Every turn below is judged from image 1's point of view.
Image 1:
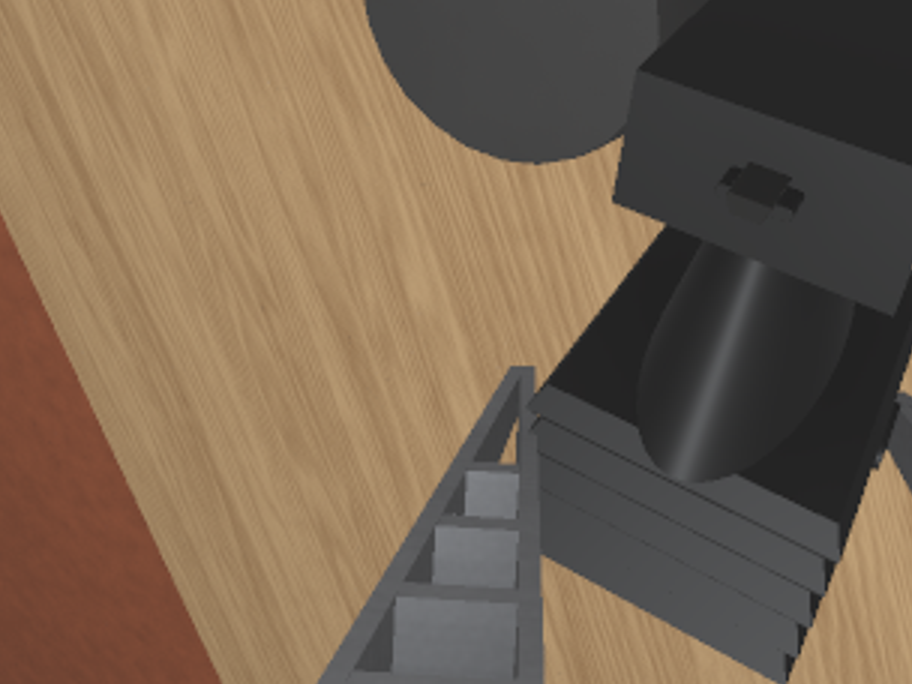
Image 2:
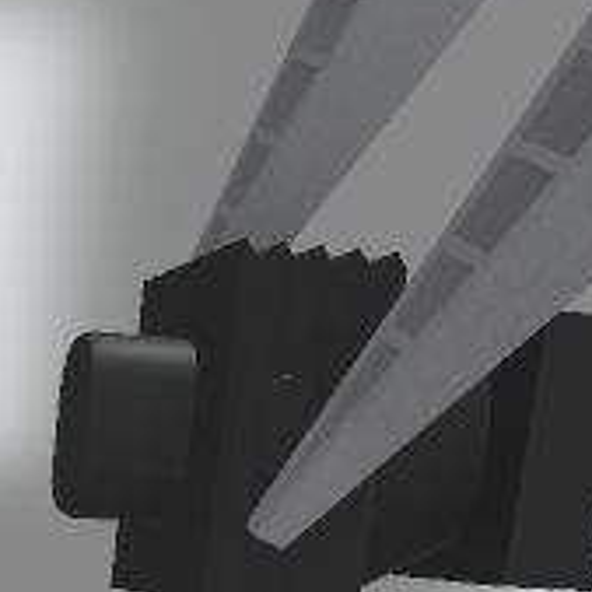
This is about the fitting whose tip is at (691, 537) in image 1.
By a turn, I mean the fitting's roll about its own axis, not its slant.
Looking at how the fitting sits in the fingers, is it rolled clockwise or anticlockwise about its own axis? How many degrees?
27 deg clockwise

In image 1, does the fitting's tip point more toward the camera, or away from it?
Away

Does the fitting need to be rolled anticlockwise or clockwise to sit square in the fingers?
Anticlockwise
